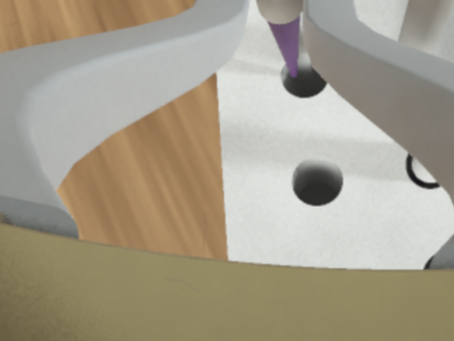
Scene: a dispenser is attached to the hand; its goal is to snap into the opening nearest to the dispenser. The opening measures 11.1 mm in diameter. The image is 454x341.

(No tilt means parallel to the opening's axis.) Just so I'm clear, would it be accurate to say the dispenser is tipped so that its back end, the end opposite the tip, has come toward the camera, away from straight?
No

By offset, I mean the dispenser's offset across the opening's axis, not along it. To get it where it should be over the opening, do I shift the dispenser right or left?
right

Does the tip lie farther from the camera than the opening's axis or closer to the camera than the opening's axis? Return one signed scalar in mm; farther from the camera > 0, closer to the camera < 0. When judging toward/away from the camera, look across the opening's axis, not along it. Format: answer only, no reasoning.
0.4
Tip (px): (294, 74)
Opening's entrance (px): (304, 75)
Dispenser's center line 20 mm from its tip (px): (287, 37)
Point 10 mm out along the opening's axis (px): (303, 59)
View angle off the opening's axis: 20°

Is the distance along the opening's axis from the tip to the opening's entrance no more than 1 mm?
Yes
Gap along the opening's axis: 0.2 mm
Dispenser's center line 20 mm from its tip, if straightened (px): (289, 40)
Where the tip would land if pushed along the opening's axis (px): (294, 74)
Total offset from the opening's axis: 2.5 mm
